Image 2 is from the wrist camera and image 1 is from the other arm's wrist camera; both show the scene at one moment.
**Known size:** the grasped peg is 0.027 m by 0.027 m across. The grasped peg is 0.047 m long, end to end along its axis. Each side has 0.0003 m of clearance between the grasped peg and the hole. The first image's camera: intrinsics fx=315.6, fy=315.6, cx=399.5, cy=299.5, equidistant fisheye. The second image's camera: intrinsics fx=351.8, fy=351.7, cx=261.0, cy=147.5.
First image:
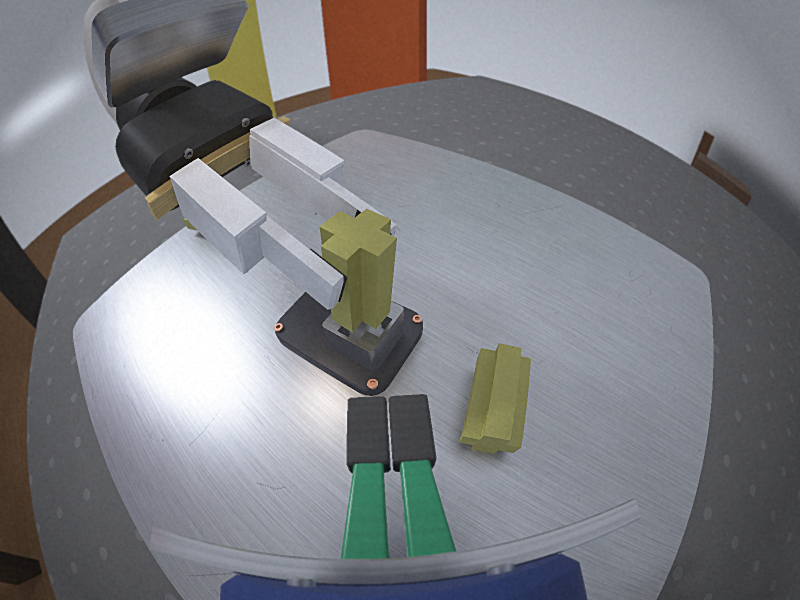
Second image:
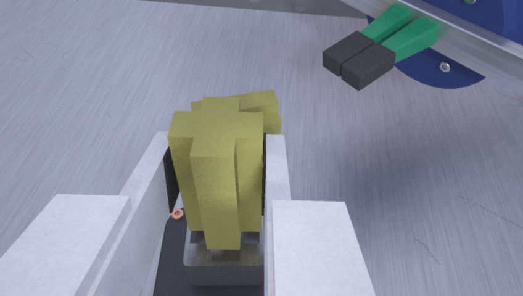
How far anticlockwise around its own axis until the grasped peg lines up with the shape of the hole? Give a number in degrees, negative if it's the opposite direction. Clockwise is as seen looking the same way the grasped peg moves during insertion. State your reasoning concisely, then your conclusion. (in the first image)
Across its tip, its midline runs from (338, 293) to (383, 320)
Matched to the hole, that would run from (337, 294) to (383, 320)
So it's rolled about 2° clockwise
So: 2
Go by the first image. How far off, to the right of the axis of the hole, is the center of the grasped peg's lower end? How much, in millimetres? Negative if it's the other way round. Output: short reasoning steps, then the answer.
Tip at (359, 306), hole at (362, 316)
Gap along the axis ≈ 8.9 mm
Pushed straight in, it lands at (361, 317)
Its miss has a component of 1.2 px to the left
Scale that way ≈ 1.99 px/mm
Offset = 1.2 / 1.99 = 0.6 mm
So: -0.6
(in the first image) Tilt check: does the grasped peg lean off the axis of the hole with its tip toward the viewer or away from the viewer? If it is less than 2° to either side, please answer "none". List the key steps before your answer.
If it were straight, the grasped peg would be seen about 39° from end-on
It's seen about 35° from end-on
Its tail end leans 39 - 35 = 4° toward the viewer, so its tip points away from the viewer
So: away
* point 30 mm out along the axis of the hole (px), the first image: (355, 275)
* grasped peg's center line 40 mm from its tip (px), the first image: (357, 245)
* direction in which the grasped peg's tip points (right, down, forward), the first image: [-0.08, 0.60, 0.80]
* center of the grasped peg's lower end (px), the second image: (226, 218)
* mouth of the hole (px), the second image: (225, 228)
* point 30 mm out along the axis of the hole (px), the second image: (220, 187)
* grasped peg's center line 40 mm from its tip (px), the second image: (218, 141)
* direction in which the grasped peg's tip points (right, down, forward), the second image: [-0.01, 0.72, 0.69]
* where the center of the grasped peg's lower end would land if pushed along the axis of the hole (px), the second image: (227, 228)
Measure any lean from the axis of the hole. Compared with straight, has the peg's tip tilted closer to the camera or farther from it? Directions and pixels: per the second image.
Closer to the camera.
